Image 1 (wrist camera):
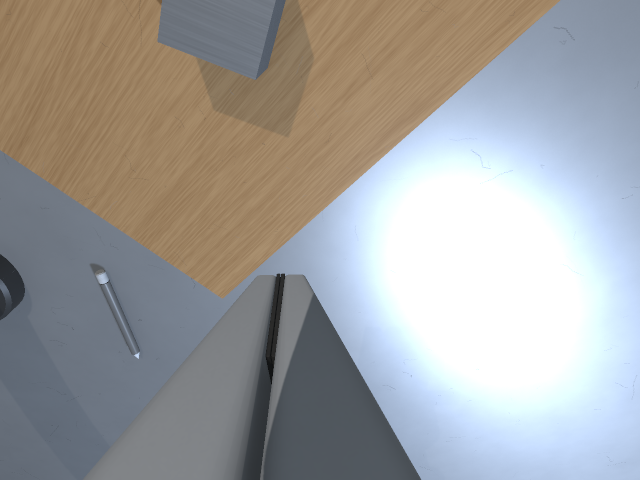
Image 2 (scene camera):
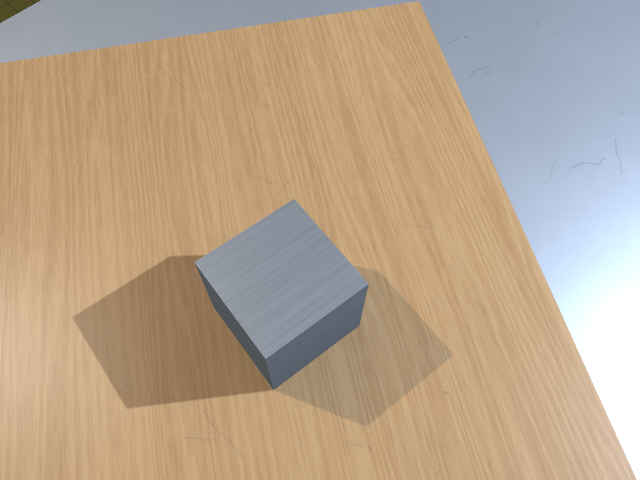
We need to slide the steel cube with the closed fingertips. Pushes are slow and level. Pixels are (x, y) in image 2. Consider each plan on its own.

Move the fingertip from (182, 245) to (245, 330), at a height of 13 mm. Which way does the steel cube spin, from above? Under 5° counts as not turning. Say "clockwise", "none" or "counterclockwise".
counterclockwise

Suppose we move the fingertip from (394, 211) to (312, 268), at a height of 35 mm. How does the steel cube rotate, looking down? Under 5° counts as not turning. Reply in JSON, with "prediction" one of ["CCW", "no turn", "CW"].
{"prediction": "no turn"}
